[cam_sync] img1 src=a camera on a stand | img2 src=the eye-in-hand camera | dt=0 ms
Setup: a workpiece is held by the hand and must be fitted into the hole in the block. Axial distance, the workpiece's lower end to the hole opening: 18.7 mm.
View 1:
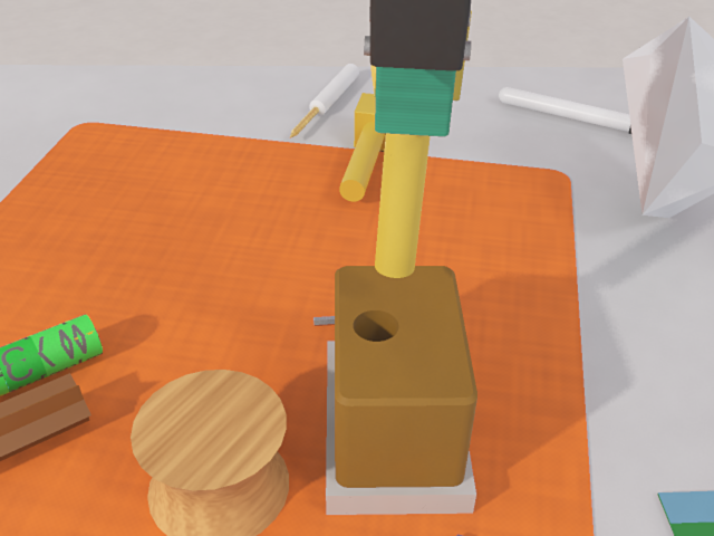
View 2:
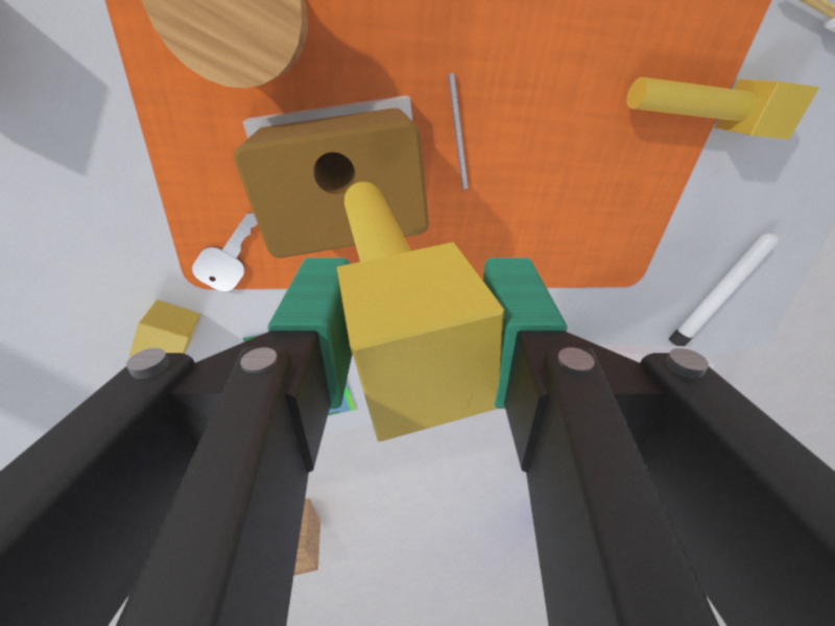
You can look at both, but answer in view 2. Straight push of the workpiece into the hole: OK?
No. Tilt the workpiece's rear end 5 degrees to the left and 2 degrees toward the top of the picture, pivoting on its tip. Move the workpiece 10 mm to the left and 5 mm toward the top of the picture. Then guide it straight in.
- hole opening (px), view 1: (375, 325)
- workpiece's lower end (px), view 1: (394, 266)
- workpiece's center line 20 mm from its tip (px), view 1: (399, 215)
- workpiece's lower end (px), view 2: (363, 201)
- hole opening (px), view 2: (334, 173)
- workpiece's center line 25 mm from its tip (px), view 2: (374, 229)
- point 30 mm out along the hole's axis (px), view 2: (332, 197)
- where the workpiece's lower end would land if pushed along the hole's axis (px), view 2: (361, 186)
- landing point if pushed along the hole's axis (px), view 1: (392, 307)
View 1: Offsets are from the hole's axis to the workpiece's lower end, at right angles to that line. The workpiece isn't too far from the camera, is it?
Yes, it is.
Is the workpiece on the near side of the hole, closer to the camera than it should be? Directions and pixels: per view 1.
No
